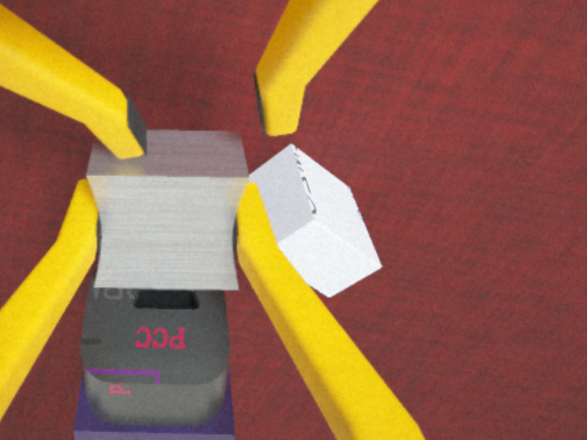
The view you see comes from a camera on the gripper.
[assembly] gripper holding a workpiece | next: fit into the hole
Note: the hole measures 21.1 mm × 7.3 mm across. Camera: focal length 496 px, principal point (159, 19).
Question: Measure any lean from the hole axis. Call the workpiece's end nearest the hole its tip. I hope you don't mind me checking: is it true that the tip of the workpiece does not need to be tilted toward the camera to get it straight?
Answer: Yes
